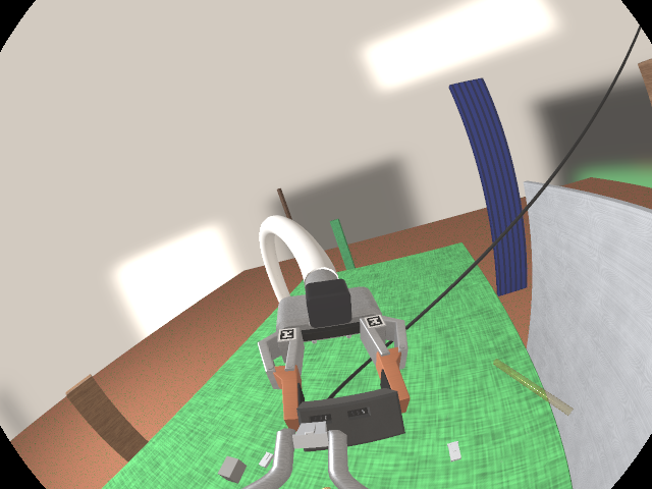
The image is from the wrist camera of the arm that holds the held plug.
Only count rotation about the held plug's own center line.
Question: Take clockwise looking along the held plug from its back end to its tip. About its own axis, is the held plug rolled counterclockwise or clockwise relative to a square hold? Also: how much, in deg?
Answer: 7° counterclockwise
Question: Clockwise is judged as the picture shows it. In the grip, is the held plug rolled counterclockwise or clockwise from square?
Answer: Counterclockwise
